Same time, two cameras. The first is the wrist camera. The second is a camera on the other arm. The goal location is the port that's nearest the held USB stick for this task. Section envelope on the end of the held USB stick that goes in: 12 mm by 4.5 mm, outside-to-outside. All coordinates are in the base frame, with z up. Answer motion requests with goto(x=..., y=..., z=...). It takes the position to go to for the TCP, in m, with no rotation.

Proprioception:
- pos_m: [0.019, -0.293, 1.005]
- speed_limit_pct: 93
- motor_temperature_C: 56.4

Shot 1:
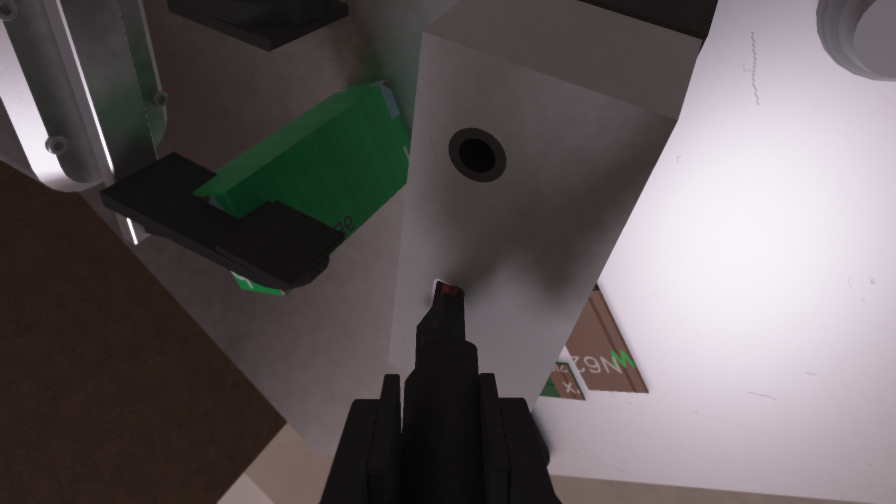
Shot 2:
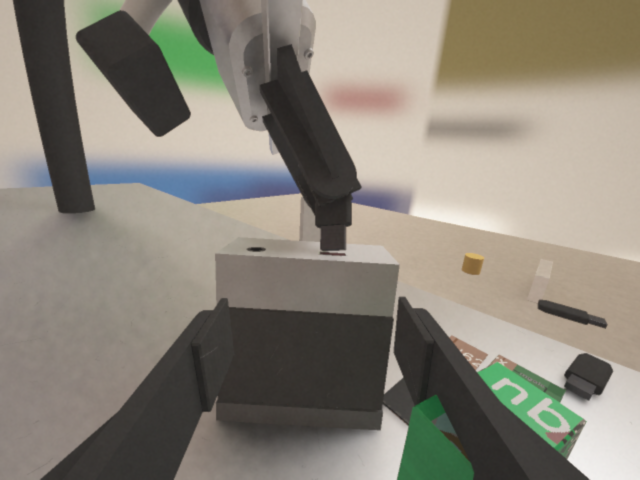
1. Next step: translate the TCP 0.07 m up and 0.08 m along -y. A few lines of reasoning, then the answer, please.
Now at [0.019, -0.293, 1.005]
Move by [0.000, -0.080, 0.070]
x: 0.019 + 0.000 = 0.019
y: -0.293 - 0.080 = -0.373
z: 1.005 + 0.070 = 1.075
Answer: goto(x=0.019, y=-0.373, z=1.075)
